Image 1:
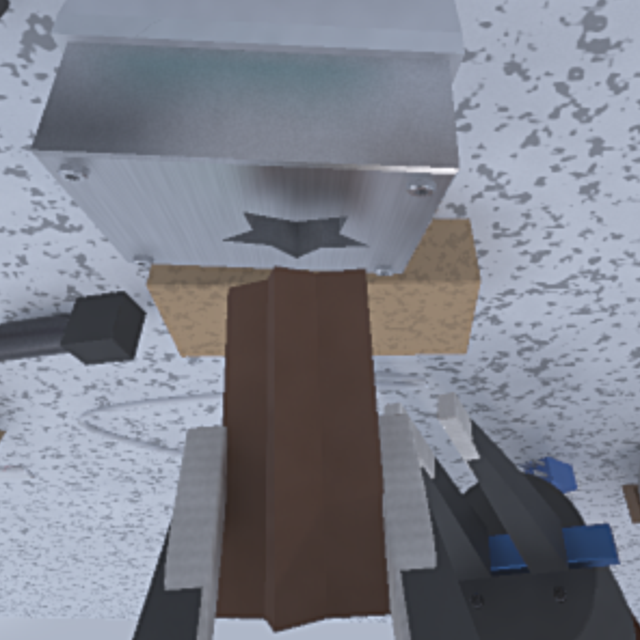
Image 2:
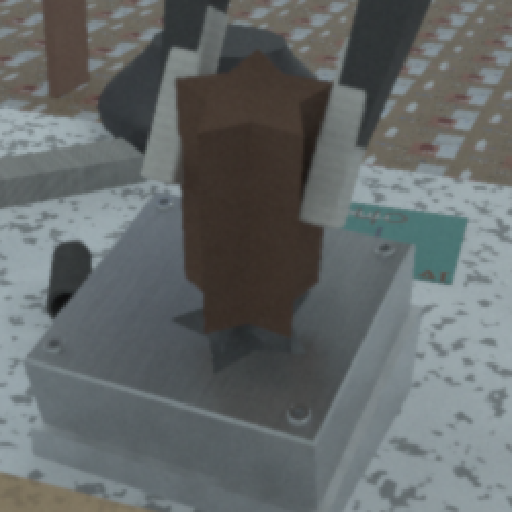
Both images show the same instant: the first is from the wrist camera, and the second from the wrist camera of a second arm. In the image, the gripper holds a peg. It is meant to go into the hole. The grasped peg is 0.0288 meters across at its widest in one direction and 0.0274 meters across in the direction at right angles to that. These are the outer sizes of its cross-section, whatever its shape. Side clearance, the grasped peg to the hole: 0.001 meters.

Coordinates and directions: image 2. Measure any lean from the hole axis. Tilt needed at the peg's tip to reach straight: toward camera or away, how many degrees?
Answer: Toward, 1.9°
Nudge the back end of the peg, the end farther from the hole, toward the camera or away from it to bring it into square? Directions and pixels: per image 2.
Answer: Away from it
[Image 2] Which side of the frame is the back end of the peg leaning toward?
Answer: Right
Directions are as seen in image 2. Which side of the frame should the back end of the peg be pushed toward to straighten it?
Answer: Left
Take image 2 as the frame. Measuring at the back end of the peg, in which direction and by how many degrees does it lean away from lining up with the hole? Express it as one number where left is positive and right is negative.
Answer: -4.4°
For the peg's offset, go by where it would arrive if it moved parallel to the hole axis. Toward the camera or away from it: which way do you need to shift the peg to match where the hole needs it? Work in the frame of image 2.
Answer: Away
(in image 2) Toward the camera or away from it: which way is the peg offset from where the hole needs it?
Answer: Toward
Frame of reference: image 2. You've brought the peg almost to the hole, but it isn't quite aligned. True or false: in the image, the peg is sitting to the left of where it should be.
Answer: False
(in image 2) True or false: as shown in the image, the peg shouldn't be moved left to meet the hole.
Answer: False
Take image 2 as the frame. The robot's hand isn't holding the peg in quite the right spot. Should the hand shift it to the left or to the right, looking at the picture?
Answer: It should shift it to the left.
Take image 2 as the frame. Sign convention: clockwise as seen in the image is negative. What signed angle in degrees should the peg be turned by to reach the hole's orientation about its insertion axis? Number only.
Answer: 15.6
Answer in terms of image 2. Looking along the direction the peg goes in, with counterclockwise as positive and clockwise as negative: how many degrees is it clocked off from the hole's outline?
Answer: -15.6°
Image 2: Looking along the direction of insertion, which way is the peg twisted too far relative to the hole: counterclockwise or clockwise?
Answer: clockwise
